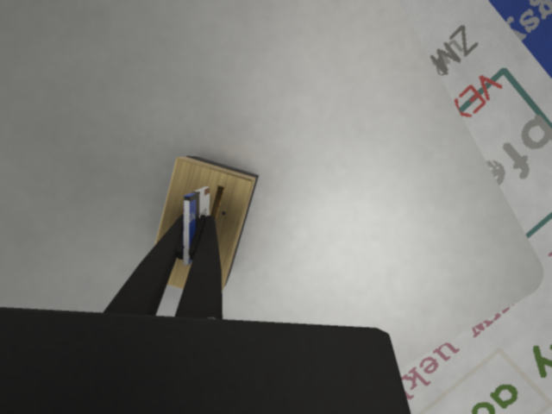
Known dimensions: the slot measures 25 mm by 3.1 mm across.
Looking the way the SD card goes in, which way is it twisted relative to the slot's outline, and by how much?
Counterclockwise, 13°

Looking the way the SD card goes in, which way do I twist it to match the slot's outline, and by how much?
Clockwise, 13°

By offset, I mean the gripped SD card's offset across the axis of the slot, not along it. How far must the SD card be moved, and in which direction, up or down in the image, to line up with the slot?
1.8 mm down

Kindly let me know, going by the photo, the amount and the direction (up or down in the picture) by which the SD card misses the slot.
Up, 1.8 mm

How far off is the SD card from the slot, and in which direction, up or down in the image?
1.8 mm up
